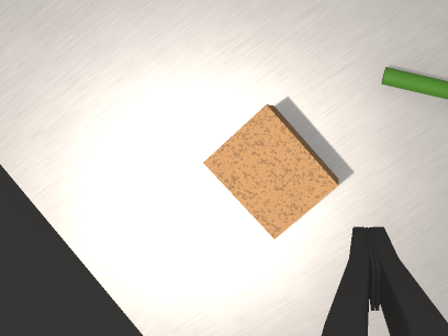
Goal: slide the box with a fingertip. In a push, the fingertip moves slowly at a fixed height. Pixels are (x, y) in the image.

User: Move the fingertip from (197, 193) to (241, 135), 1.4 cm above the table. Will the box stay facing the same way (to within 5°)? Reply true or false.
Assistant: false
